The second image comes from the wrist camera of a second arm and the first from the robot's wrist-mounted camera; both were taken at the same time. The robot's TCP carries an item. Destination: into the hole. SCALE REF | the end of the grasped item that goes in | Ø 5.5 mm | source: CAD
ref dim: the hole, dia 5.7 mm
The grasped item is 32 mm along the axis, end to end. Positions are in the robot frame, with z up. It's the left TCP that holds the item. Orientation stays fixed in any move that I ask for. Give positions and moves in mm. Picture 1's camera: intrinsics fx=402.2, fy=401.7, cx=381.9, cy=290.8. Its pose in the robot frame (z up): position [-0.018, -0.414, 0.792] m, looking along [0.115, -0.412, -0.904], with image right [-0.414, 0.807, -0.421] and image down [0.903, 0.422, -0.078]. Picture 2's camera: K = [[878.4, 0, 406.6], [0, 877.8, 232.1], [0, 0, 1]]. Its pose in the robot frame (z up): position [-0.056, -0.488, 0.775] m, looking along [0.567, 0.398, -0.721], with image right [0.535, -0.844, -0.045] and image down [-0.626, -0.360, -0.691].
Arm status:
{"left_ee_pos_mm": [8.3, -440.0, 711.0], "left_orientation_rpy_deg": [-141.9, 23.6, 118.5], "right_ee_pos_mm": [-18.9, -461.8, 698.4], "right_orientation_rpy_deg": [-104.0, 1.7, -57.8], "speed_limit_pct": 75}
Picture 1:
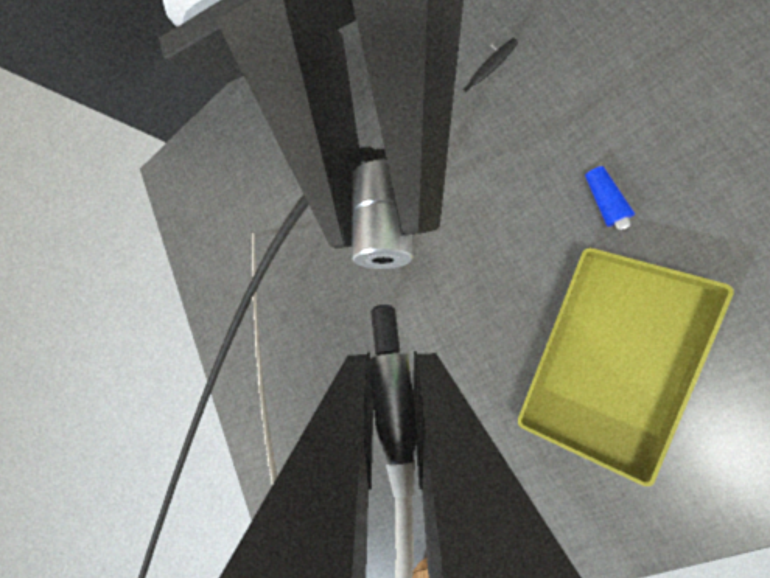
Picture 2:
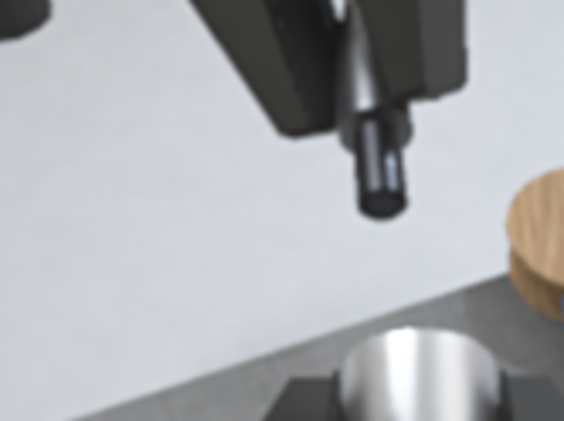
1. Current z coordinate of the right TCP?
698.4 mm
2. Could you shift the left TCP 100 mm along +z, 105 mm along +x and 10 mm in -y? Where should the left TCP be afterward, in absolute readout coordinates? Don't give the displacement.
[113.3, -450.0, 811.0]
